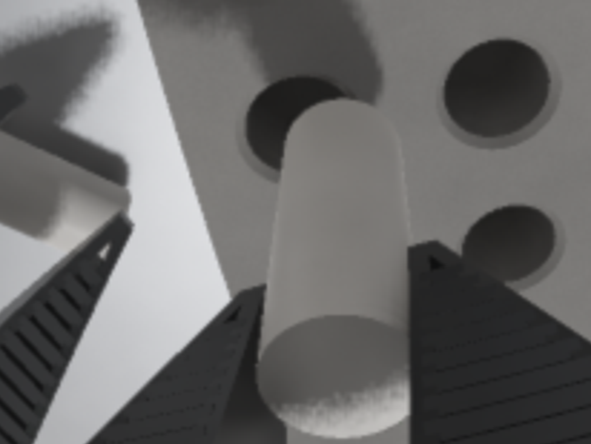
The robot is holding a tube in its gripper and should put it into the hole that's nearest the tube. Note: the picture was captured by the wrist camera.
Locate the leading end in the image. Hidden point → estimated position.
[342, 149]
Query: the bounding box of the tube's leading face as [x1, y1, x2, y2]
[291, 102, 394, 193]
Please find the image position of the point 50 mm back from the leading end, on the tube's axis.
[341, 313]
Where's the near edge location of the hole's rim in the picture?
[293, 81]
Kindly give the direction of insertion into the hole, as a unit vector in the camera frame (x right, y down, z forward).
[-0.14, -0.58, 0.80]
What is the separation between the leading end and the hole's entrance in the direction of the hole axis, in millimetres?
13.4 mm
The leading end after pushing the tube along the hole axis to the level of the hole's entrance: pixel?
[337, 117]
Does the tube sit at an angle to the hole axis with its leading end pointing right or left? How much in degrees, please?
right, 5°
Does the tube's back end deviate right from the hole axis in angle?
no
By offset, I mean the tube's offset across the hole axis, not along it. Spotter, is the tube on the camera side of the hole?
Yes
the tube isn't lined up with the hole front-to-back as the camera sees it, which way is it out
forward, toward the camera
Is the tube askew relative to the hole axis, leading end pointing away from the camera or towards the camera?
away
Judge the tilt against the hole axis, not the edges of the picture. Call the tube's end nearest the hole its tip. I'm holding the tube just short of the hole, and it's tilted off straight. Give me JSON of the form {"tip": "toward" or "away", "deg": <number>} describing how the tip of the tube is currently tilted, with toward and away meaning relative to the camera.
{"tip": "away", "deg": 3}
